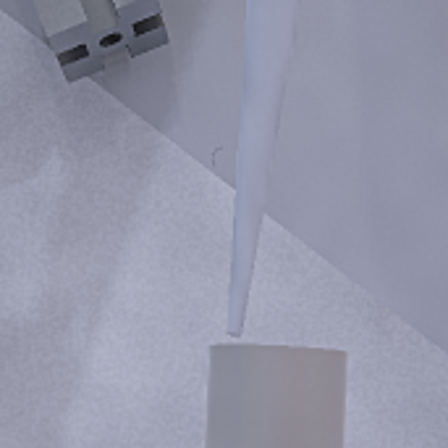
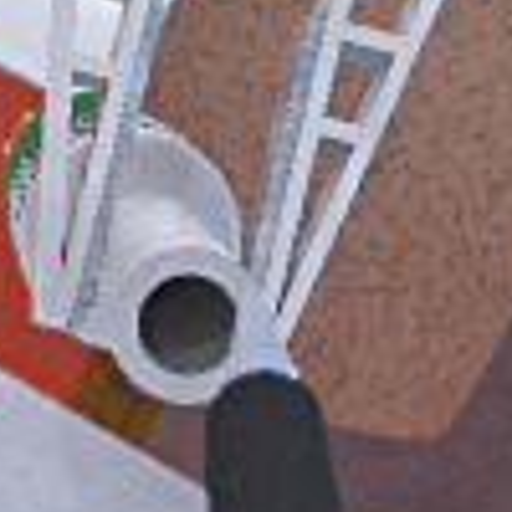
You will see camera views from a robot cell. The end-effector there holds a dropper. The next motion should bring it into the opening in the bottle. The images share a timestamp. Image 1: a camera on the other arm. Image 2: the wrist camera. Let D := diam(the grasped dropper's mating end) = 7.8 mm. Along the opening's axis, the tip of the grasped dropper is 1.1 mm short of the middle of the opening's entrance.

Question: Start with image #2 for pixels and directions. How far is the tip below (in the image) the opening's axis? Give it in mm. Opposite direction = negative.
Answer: -3
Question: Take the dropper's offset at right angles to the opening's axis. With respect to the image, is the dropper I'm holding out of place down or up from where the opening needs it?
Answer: up
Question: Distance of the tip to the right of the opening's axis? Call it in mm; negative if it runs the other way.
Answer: +6
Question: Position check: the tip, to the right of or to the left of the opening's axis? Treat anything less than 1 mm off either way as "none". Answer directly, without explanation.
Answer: Right
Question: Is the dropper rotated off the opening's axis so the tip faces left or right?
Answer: Right
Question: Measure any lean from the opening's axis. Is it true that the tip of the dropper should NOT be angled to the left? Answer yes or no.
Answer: no
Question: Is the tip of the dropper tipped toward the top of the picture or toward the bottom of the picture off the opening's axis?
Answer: Up
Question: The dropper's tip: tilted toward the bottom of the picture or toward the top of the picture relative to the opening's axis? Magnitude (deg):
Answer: Up, 4 degrees
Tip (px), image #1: (234, 334)
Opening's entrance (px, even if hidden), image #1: (278, 349)
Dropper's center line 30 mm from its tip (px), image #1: (266, 65)
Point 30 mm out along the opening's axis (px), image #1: (289, 78)
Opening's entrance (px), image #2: (188, 325)
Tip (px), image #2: (251, 294)
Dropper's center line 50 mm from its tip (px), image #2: (263, 416)
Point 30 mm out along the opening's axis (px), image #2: (220, 371)
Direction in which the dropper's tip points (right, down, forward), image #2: [0.07, -0.14, 0.99]
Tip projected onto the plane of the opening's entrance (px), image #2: (250, 292)
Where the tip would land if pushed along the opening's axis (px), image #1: (233, 344)
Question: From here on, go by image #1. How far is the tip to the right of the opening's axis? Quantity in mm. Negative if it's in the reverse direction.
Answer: -5
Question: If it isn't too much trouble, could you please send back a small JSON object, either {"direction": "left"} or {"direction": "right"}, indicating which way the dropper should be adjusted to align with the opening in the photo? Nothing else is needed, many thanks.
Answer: {"direction": "right"}
